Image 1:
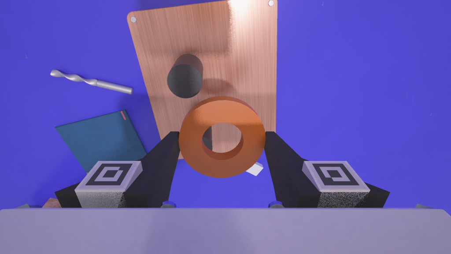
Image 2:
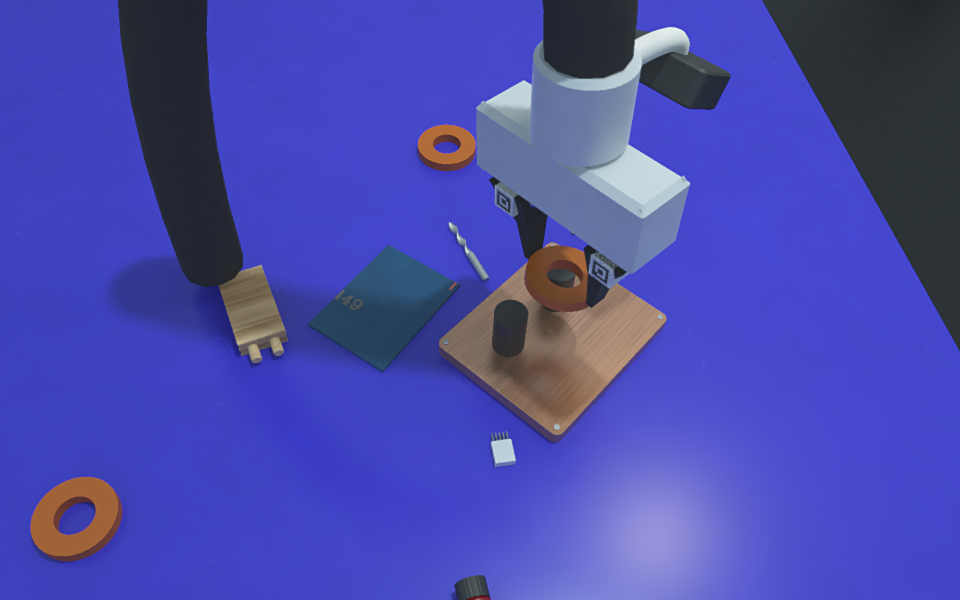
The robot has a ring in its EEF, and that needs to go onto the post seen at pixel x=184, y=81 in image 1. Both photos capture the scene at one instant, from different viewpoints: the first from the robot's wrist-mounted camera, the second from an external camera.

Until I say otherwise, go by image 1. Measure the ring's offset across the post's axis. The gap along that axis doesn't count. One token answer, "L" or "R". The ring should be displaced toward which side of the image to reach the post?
L
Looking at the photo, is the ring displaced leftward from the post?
No
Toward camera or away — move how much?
25 mm toward the camera.
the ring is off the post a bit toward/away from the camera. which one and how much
away, 25 mm
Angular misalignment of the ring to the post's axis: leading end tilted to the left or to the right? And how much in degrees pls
0°
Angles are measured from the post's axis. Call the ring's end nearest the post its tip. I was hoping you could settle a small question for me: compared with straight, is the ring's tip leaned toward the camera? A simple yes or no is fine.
No
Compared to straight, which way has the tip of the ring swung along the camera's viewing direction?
Away from the camera
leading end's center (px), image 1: (221,135)
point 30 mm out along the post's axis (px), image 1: (180,97)
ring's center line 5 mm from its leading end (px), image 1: (222,139)
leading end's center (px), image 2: (562,282)
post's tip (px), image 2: (560,268)
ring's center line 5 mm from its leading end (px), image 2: (563,277)
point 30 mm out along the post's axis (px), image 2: (564,241)
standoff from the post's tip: 28 mm
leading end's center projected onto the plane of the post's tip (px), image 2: (557,307)
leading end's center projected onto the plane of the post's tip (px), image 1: (219,116)
